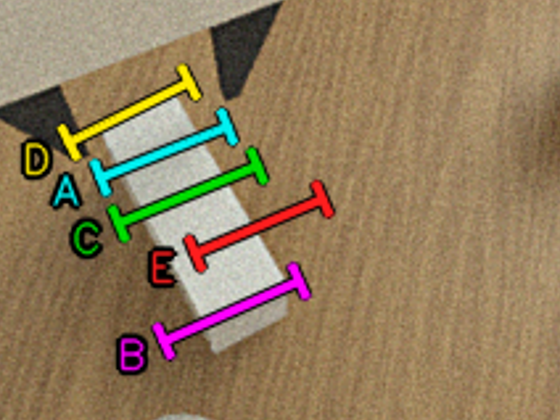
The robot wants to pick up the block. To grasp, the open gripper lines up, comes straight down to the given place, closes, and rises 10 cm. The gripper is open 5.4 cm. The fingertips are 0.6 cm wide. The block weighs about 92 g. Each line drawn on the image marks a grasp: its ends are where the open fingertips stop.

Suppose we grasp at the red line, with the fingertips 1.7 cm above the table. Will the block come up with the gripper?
No
